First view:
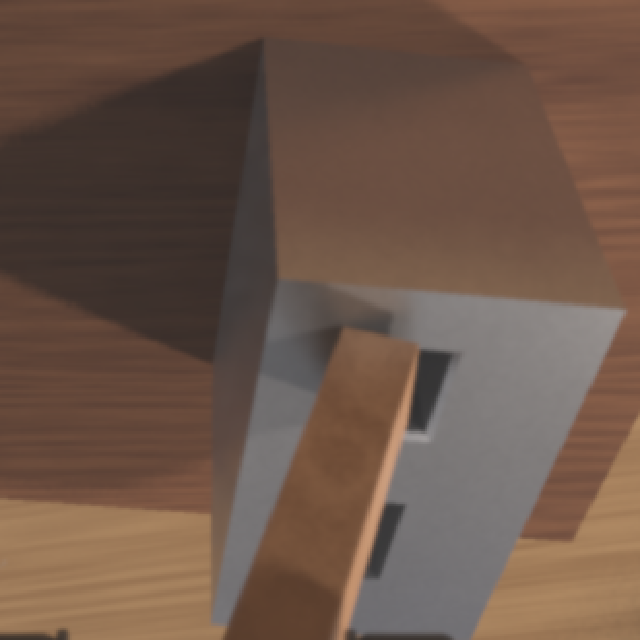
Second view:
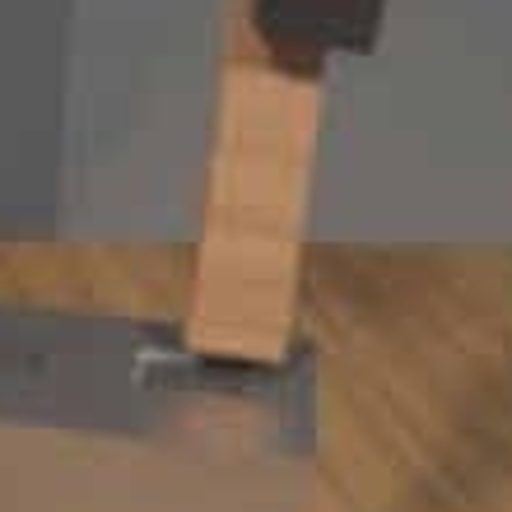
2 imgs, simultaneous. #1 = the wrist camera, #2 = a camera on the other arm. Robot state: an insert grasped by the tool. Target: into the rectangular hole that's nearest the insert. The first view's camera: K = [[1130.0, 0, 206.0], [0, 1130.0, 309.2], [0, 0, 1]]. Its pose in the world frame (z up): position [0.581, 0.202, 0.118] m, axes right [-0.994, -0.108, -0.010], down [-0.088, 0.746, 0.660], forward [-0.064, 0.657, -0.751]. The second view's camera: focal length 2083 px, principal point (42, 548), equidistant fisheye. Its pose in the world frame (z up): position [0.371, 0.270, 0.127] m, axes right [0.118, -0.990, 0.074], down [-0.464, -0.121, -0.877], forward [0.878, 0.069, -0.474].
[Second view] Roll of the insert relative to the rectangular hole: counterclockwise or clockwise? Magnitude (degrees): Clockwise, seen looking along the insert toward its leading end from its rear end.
counterclockwise, 6.2°
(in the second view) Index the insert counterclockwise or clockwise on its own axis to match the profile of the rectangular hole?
clockwise
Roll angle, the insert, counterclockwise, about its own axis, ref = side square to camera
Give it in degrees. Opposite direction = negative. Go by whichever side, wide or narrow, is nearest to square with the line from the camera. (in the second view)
7.1
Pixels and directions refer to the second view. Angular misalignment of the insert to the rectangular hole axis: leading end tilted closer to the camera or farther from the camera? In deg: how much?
closer, 18.4°
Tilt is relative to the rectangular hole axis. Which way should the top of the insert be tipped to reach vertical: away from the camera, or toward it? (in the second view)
toward
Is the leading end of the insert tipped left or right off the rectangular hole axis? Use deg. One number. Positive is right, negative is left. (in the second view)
-1.3
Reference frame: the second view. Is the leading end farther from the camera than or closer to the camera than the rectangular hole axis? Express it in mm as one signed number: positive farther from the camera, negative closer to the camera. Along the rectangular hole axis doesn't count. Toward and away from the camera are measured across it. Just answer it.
3
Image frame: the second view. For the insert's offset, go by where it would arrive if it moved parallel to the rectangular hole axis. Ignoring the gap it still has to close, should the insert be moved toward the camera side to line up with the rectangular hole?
Yes
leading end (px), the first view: (376, 375)
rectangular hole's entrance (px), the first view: (399, 395)
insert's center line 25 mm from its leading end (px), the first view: (300, 601)
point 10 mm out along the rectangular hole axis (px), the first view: (413, 482)
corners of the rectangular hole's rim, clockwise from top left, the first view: (369, 349), (455, 356), (426, 437), (346, 431)
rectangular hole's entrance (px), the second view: (193, 373)
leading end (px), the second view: (231, 354)
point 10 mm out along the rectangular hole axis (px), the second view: (204, 277)
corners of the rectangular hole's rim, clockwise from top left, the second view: (143, 352), (247, 365), (245, 395), (138, 382)
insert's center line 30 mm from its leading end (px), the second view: (273, 51)
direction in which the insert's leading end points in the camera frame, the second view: [-0.13, 0.98, 0.17]
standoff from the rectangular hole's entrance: 1 mm
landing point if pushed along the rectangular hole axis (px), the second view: (230, 366)
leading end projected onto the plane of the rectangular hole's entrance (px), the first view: (374, 364)
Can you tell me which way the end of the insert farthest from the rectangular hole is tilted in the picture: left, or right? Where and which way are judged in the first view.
Left
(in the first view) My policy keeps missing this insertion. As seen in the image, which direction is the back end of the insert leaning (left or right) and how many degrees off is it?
Left, 17.0 degrees
